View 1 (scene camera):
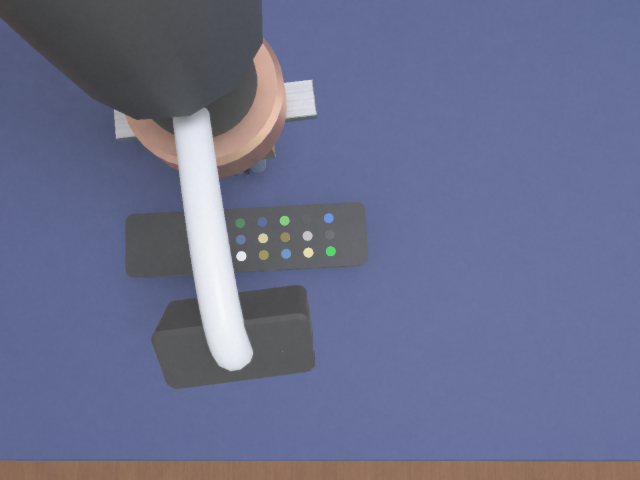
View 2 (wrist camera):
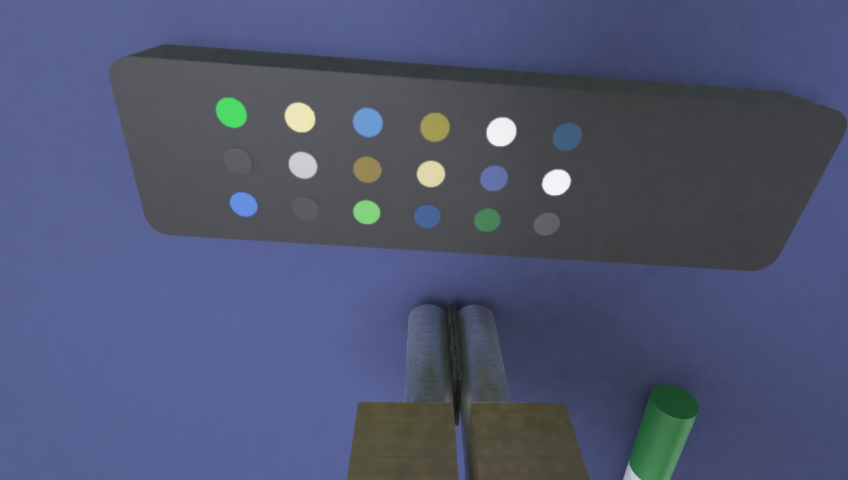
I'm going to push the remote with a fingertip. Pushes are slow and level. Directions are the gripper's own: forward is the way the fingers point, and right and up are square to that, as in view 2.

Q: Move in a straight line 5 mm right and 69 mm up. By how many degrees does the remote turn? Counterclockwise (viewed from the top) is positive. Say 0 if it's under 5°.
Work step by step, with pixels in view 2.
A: The push goes from (450, 326) to (476, 132).
In view 2, it goes mostly up.
The center of mass is at (474, 163). Projected to the push's height, it's at (473, 157).
The push's line passes through the center of mass.
Pushing up, through the center of mass, slides it with almost no turn.
Answer: 0
